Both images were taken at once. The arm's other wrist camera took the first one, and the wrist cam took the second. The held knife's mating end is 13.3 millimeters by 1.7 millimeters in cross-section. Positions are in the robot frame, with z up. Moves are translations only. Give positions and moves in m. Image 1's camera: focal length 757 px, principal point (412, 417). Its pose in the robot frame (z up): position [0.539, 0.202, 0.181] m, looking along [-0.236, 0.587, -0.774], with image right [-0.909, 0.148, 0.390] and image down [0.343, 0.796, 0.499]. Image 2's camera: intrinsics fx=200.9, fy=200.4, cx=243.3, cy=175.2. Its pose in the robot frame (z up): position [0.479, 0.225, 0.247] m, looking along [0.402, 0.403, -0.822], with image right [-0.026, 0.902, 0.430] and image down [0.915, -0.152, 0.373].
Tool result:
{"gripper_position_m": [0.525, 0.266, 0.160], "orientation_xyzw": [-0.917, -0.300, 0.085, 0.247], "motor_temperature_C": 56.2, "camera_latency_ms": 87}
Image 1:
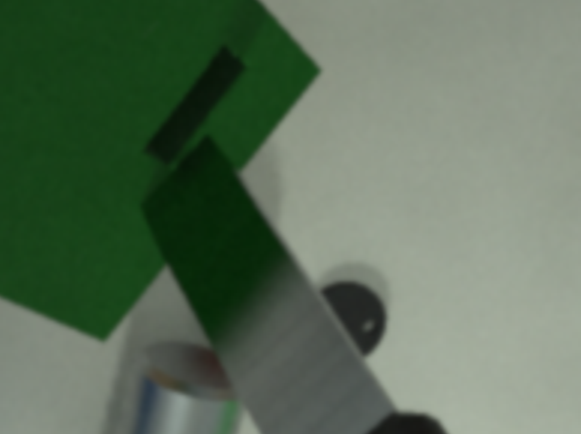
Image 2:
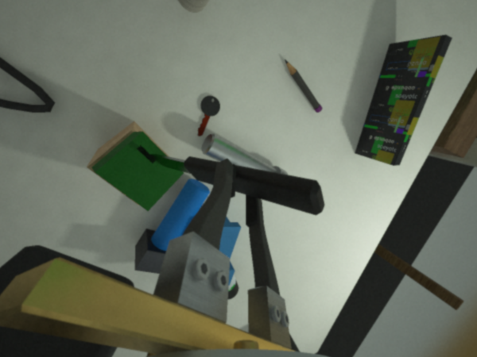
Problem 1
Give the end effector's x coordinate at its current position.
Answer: 0.525

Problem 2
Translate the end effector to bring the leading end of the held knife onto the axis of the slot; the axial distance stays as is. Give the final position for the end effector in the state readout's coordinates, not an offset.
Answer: [0.520, 0.260, 0.161]
